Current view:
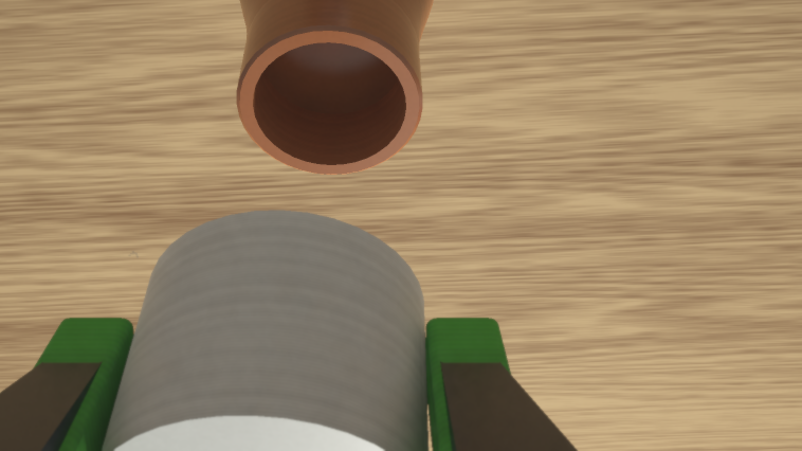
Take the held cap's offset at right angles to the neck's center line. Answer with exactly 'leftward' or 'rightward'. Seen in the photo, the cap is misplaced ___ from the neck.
leftward
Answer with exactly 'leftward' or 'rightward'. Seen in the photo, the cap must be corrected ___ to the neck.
rightward
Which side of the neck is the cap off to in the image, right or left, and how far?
Left, 4 mm
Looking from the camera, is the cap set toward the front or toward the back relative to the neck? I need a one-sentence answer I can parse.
It is set toward the back.
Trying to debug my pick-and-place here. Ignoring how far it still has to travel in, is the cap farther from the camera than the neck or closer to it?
Farther
